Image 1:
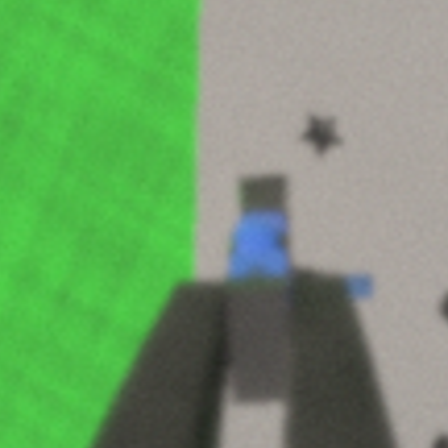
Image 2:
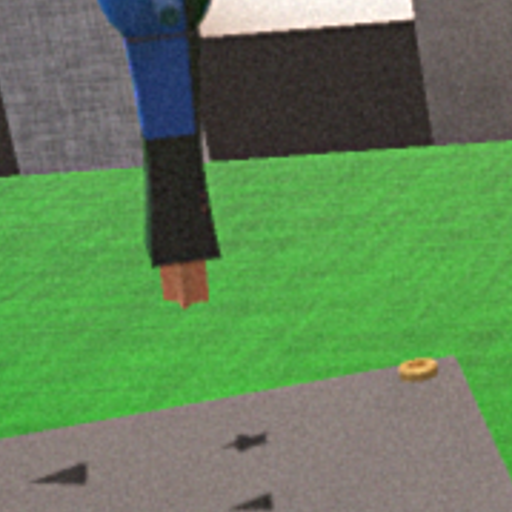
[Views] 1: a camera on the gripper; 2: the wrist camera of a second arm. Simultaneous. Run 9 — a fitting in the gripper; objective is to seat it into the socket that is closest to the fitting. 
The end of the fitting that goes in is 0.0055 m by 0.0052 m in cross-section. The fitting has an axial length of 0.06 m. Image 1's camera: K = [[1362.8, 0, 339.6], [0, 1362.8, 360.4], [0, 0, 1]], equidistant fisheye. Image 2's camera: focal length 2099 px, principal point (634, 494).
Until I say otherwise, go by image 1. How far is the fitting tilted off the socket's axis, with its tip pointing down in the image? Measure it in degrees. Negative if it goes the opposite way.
+4
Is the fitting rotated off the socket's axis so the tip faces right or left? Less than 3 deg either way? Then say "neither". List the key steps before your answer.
Tip at (264, 196)
50 mm back along its center line: (260, 311)
If it were straight, that would be at (72, 341)
The difference has a component of 176.2 px right
At about 9.94 px/mm, that's 176.2 / 9.94 = 17.7 mm
Its rear end leans asin(17.7 / 50) = 21° that way, so its tip points left
Final answer: Left
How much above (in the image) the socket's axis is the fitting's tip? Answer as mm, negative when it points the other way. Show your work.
Tip at (264, 196), socket at (321, 134)
Gap along the axis ≈ 19.4 mm
Pushed straight in, it lands at (315, 158)
Its miss has a component of 24.8 px down in the image
Scale that way ≈ 7.03 px/mm
Offset = 24.8 / 7.03 = 3.5 mm
Final answer: -3.5
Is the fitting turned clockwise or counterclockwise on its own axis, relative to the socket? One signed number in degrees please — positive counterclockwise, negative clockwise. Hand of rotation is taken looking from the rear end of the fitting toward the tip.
+6
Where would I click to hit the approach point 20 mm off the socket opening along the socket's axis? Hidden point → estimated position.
(268, 170)
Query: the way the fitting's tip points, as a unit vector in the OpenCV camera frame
[-0.05, -0.32, 0.95]
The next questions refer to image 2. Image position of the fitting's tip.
(187, 296)
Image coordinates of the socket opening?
(248, 441)
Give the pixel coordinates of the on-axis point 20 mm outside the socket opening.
(216, 288)
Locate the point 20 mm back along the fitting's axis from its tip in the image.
(172, 154)
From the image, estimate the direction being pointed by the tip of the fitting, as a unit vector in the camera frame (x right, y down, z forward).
[-0.06, 0.74, 0.67]
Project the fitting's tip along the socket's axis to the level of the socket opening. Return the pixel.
(219, 445)
